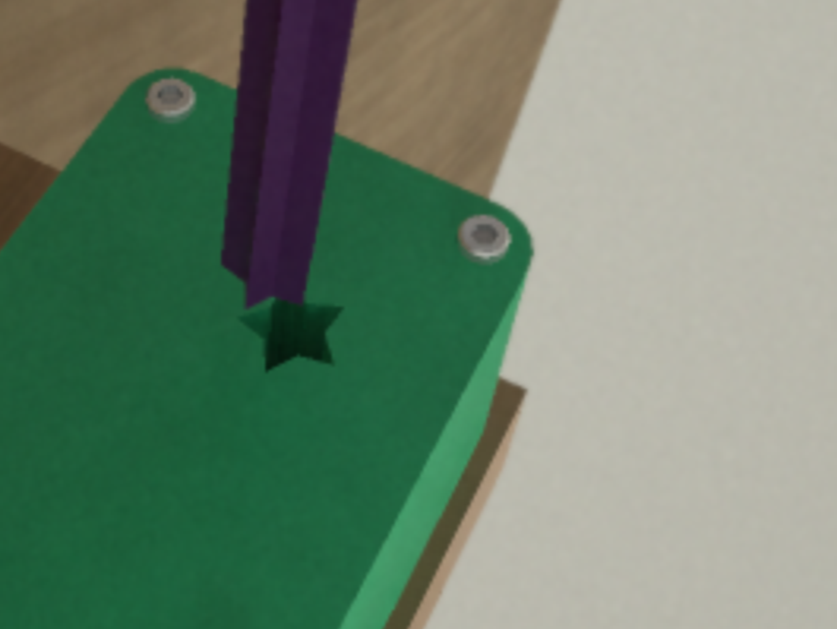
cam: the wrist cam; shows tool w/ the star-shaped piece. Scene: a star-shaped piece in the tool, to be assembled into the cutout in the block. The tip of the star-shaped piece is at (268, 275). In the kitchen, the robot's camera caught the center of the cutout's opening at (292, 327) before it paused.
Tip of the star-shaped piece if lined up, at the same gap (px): (296, 275)
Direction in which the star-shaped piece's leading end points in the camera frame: [-0.06, 0.61, 0.79]
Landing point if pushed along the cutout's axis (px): (265, 327)

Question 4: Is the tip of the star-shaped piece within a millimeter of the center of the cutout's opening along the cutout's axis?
No

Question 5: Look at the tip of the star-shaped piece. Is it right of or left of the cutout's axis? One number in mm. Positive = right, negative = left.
-2.7

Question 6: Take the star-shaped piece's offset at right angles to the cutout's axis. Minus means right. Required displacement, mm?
-2.7 mm
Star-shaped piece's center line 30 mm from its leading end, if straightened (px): (278, 74)

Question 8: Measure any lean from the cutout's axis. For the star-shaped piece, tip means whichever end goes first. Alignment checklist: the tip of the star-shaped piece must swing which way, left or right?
right

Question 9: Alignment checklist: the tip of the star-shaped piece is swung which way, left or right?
left
